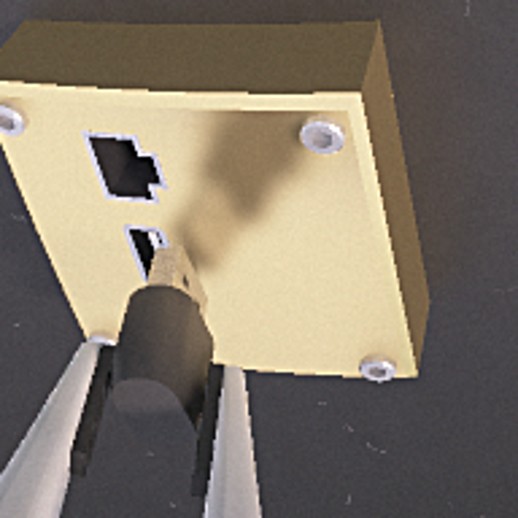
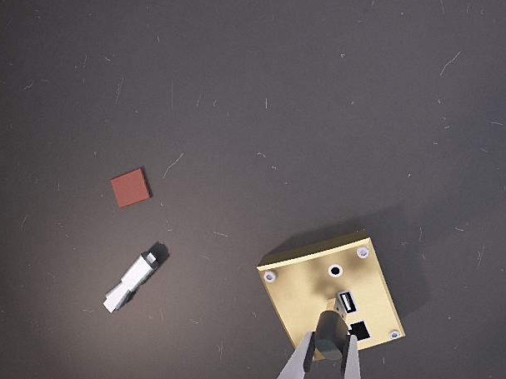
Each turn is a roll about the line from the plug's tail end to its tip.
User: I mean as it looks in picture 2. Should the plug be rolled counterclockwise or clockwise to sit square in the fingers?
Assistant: Clockwise
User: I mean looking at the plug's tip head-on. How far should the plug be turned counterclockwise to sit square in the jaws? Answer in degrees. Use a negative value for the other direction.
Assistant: +25
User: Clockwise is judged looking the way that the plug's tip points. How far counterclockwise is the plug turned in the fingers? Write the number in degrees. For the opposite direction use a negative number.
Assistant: +25
